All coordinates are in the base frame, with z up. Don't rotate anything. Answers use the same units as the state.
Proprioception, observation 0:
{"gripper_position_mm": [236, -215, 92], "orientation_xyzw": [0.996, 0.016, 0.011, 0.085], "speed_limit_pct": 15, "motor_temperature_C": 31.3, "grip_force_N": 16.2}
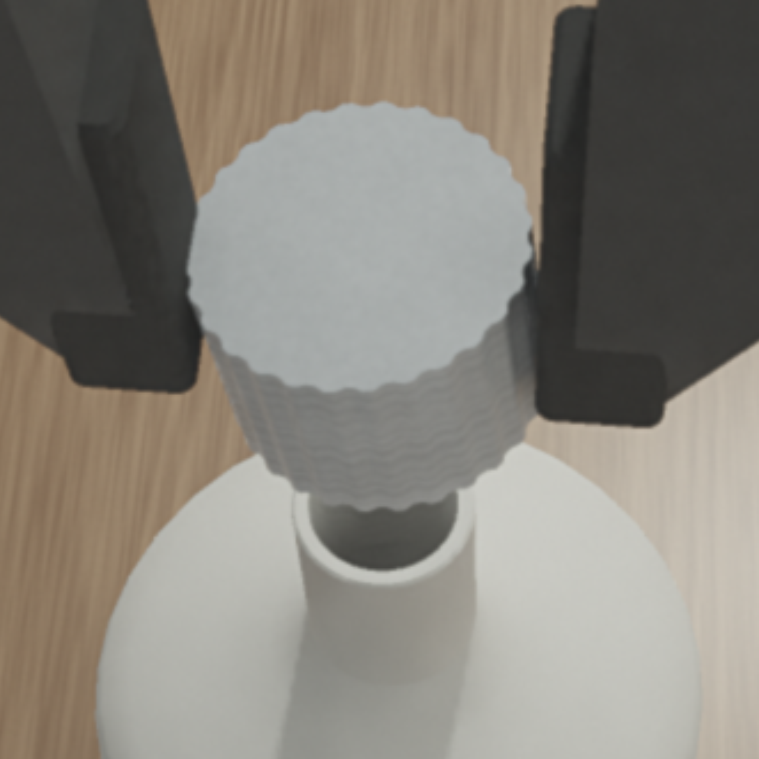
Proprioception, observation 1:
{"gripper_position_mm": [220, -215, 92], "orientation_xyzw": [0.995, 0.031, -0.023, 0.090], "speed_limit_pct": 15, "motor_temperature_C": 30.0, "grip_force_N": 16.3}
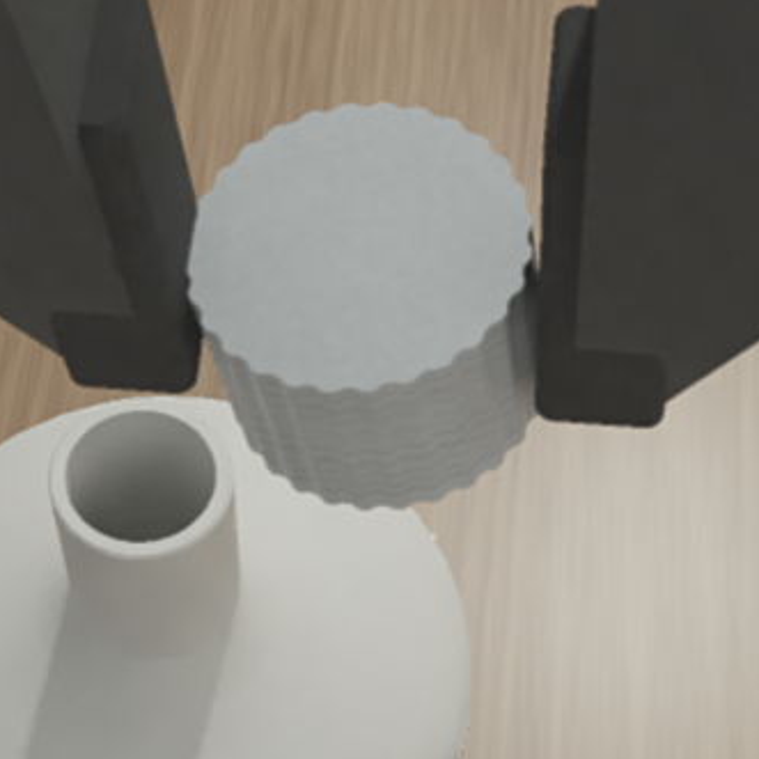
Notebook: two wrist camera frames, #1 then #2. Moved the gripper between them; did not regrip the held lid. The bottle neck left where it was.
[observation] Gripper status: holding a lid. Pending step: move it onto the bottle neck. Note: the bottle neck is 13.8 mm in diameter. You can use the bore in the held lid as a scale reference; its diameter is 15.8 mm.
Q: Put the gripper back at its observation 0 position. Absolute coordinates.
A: [236, -215, 92]
